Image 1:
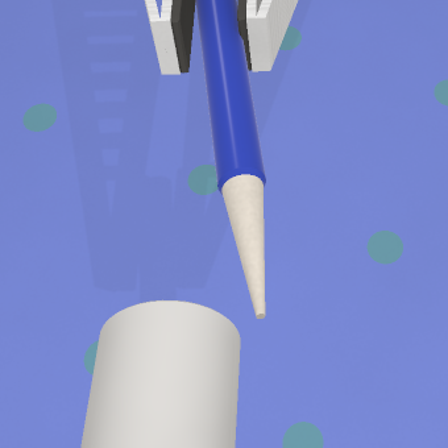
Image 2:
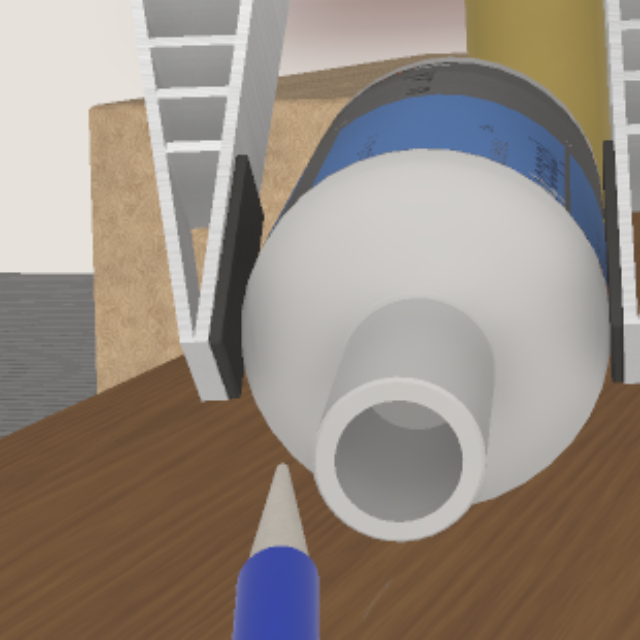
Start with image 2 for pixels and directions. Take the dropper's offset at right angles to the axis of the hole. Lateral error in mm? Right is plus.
-12 mm
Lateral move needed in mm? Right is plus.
12 mm
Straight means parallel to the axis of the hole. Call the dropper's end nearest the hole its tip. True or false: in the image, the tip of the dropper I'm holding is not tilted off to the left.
False
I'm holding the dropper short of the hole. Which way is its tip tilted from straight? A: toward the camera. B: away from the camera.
B
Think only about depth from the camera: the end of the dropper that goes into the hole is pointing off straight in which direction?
Away from the camera
